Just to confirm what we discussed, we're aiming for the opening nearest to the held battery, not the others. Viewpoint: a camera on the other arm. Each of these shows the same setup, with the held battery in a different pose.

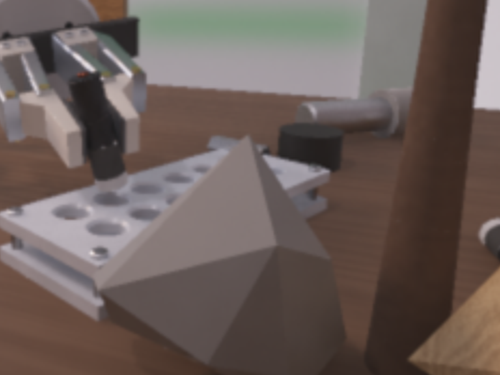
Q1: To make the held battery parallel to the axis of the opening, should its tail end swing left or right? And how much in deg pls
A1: 14° right
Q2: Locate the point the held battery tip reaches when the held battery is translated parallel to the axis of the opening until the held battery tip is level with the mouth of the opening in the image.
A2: x=112, y=202

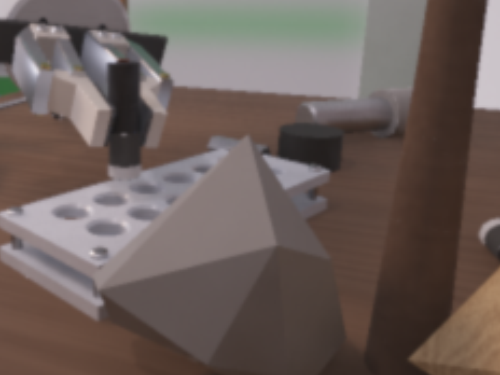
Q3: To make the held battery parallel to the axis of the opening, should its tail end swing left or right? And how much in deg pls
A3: 1° right
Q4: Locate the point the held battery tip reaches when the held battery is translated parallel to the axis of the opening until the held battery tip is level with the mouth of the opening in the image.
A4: x=125, y=199
